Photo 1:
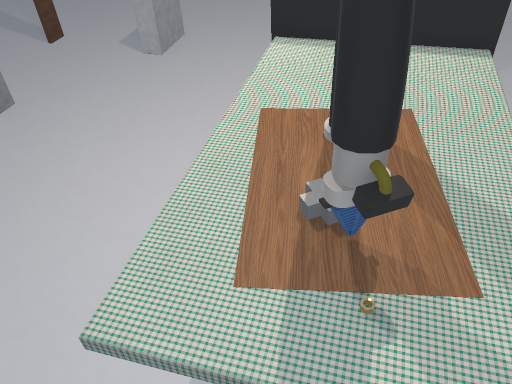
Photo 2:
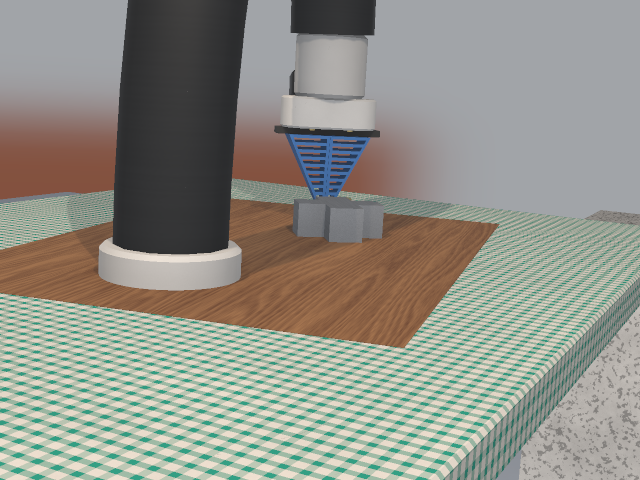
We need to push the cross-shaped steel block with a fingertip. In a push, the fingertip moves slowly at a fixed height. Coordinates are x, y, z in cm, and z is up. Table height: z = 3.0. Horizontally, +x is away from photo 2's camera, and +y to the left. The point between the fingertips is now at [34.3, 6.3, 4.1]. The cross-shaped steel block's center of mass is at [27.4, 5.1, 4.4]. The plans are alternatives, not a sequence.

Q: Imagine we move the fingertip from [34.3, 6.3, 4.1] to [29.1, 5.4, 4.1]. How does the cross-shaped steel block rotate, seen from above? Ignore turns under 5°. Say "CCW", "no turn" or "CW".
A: no turn

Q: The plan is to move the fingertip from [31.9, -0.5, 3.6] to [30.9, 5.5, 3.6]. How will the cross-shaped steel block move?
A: It slides, and turns counterclockwise by about 30° (seen from above).

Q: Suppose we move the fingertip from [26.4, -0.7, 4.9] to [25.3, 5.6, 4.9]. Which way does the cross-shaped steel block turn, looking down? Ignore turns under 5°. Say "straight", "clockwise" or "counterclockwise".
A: clockwise
